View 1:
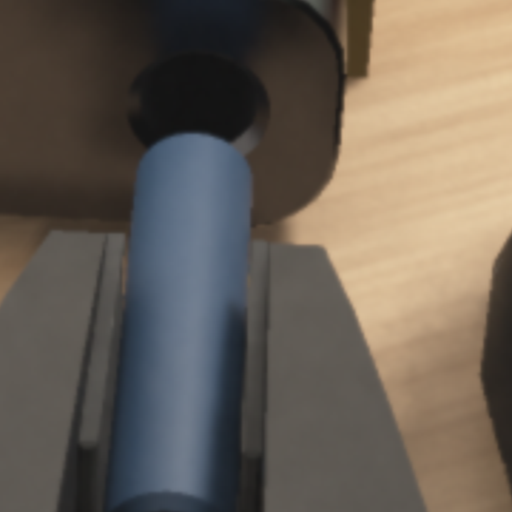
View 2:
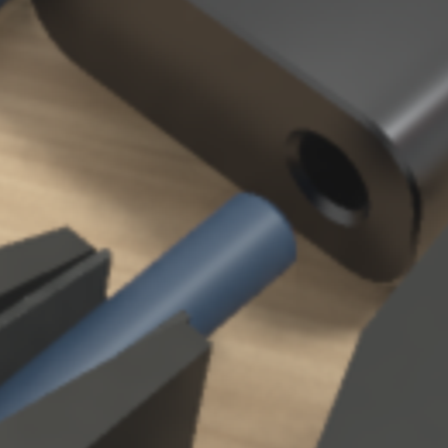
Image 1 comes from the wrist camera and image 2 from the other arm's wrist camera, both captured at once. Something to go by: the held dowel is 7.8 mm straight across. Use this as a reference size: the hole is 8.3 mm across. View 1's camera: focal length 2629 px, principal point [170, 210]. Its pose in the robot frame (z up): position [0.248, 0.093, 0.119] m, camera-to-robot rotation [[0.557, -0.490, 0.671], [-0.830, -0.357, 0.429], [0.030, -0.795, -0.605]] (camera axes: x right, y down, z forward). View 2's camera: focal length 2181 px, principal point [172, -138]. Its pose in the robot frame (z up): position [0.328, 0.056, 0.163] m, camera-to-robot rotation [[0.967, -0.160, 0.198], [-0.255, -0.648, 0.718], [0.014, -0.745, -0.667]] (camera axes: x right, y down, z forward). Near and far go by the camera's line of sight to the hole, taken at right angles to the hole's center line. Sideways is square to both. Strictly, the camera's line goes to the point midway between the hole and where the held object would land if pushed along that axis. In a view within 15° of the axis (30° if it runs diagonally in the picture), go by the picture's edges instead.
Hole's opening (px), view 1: [198, 109]
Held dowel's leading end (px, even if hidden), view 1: [194, 174]
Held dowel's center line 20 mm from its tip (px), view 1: [180, 367]
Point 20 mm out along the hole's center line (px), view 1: [184, 289]
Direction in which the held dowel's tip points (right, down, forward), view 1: [0.05, -0.60, 0.80]
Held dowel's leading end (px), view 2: [268, 226]
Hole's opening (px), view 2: [326, 177]
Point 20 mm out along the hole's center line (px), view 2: [168, 308]
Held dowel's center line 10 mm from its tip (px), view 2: [188, 292]
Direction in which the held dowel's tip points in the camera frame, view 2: [0.70, -0.47, 0.54]
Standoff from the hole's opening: 7.6 mm
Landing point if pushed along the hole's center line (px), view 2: [327, 177]
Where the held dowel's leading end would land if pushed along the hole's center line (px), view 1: [199, 109]

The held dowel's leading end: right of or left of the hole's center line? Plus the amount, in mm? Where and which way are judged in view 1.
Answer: 0.1 mm right

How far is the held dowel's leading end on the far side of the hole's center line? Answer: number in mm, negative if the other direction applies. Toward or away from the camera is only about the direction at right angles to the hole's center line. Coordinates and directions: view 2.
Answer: -0.1

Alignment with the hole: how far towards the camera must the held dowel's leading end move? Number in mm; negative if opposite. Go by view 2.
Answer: -0.1
